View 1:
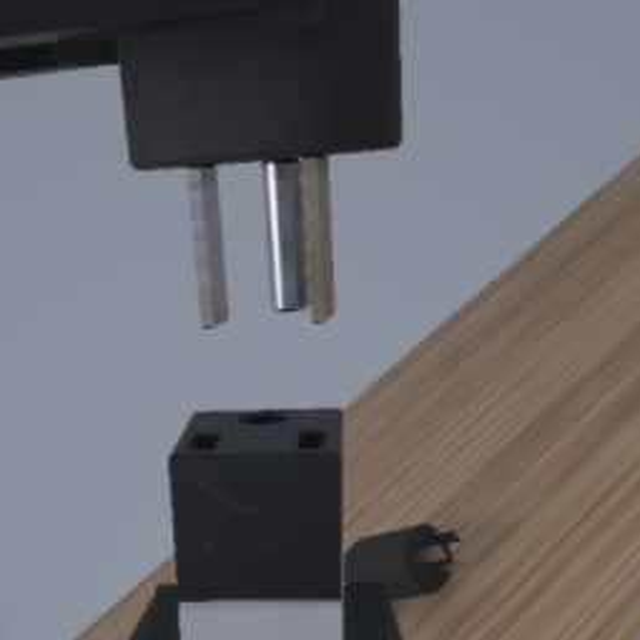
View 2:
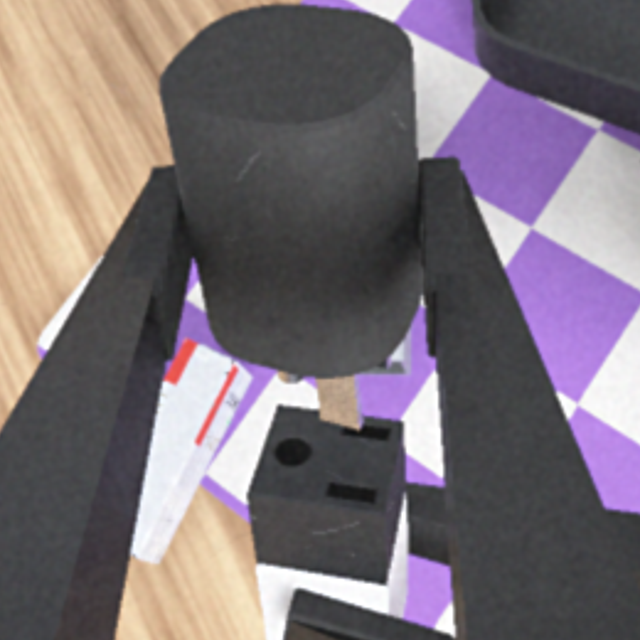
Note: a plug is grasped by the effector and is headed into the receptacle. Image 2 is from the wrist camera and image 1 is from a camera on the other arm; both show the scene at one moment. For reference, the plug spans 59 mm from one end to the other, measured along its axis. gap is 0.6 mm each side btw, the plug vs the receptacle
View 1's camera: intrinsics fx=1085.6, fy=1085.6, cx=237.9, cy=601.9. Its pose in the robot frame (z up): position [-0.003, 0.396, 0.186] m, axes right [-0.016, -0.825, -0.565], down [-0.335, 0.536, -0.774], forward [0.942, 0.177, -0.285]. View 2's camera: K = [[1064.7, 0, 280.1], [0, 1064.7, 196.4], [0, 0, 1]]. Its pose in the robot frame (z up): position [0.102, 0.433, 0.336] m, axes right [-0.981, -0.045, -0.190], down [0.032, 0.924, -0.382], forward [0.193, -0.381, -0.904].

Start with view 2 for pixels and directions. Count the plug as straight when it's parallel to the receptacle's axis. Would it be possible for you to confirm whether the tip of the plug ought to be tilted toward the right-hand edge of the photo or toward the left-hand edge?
It ought to be tilted toward the left-hand edge.

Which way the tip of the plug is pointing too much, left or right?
It points too much to the right.

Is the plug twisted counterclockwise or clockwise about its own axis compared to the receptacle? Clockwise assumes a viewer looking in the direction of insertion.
Clockwise

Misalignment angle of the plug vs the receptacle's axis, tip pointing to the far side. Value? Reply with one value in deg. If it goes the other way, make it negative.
2

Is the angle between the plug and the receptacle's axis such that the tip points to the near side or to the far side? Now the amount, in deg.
Far side, 2 degrees

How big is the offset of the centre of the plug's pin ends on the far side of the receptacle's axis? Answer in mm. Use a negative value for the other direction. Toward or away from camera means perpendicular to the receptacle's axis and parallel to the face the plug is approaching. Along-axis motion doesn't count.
2.6

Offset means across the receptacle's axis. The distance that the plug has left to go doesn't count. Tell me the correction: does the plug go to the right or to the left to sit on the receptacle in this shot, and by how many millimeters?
To the left, 0.7 millimeters

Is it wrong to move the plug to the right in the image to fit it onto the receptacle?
Yes
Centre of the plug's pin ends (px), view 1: x=279, y=316
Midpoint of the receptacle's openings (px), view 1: x=260, y=429
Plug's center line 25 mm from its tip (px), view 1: x=264, y=82
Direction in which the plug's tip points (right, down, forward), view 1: [0.08, 0.93, 0.36]
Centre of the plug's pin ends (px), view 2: x=326, y=384
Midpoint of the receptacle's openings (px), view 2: x=327, y=455
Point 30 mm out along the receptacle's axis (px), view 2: x=316, y=317
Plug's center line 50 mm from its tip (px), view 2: x=292, y=118
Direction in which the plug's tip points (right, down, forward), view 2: [0.11, 0.79, 0.60]
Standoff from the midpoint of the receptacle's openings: 13.5 mm
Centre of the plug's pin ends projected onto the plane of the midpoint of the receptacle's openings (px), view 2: x=330, y=442
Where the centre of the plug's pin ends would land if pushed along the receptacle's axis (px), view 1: x=282, y=429
